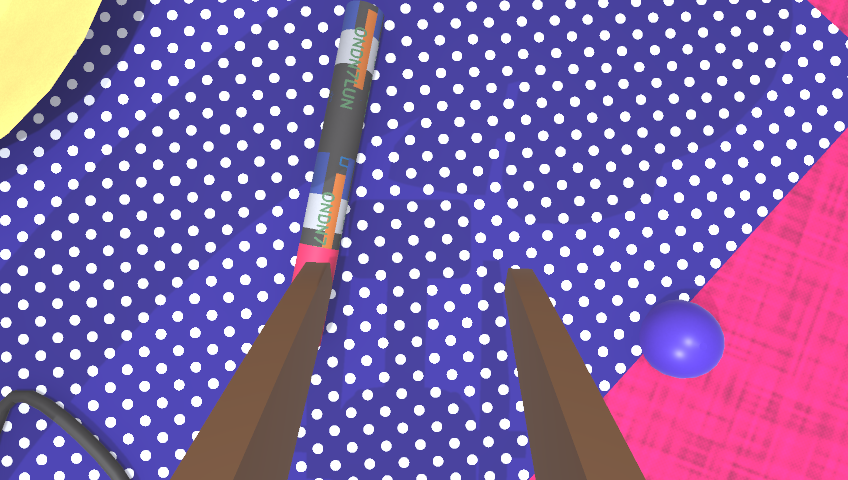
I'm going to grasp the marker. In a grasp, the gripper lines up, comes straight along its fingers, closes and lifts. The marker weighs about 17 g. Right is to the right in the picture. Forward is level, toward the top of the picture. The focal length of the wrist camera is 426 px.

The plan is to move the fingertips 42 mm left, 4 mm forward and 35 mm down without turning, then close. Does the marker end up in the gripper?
No.

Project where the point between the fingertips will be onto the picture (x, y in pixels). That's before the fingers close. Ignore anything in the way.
[310, 260]

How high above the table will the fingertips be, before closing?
18 mm

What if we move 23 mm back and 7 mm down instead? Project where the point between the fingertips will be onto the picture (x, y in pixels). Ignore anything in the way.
[418, 346]

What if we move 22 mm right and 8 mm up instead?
[495, 277]

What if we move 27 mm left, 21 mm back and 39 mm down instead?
[351, 323]

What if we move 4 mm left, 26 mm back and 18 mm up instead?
[404, 377]

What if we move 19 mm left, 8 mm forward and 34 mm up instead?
[334, 250]

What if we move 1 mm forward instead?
[418, 272]
